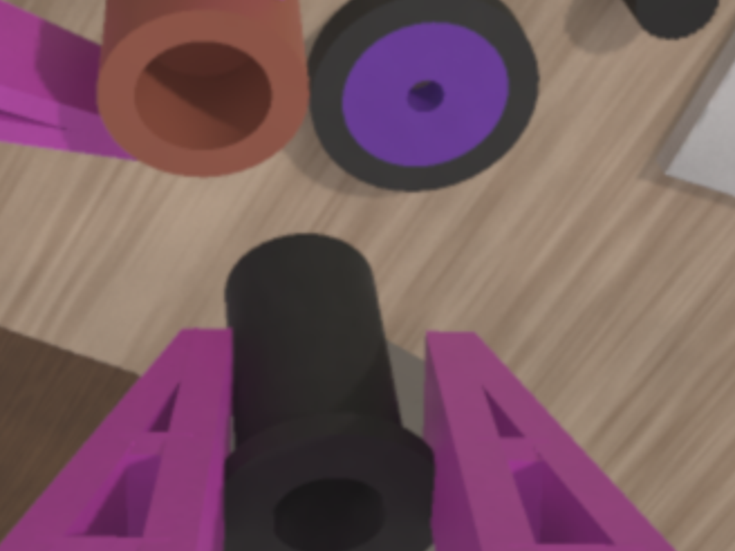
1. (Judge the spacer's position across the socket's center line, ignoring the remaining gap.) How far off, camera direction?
2.0 mm too far from the camera.
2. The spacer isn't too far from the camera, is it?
Yes, it is.
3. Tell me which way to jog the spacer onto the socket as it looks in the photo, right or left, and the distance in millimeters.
Left, 8.7 millimeters
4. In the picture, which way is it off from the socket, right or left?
right
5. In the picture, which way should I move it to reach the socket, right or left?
left
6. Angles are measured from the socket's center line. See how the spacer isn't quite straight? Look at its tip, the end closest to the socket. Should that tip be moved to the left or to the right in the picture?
Right
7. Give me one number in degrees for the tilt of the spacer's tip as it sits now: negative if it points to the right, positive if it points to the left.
+2°
